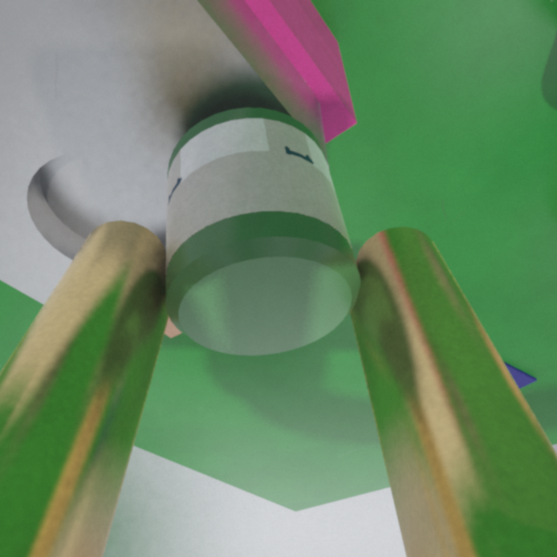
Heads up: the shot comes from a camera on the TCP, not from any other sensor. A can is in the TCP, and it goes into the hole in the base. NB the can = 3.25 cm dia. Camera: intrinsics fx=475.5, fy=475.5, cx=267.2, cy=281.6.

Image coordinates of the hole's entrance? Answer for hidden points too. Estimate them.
(110, 220)
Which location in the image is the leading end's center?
(246, 171)
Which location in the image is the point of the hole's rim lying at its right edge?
(188, 239)
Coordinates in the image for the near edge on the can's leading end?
(268, 113)
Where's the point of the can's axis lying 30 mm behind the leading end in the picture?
(262, 285)
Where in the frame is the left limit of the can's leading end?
(178, 159)
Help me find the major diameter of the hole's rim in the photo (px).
167 px
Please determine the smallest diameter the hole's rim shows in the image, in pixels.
115 px
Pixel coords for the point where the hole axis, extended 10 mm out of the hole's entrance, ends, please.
(100, 249)
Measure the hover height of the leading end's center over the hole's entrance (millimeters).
2.4 mm
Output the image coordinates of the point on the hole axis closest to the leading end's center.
(108, 227)
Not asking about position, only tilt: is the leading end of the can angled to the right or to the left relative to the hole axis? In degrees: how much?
left, 8 deg
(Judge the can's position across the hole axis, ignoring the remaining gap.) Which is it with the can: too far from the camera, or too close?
Too close to the camera, 24.8 mm.
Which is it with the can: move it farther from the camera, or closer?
Move it farther from the camera, 24.8 mm.
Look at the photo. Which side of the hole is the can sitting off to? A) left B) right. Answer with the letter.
B
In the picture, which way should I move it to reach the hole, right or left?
left
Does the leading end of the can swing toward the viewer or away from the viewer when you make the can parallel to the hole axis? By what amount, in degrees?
away, 3 deg
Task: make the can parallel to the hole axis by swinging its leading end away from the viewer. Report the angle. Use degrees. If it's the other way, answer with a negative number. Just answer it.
3
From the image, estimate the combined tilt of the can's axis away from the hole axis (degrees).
9 deg
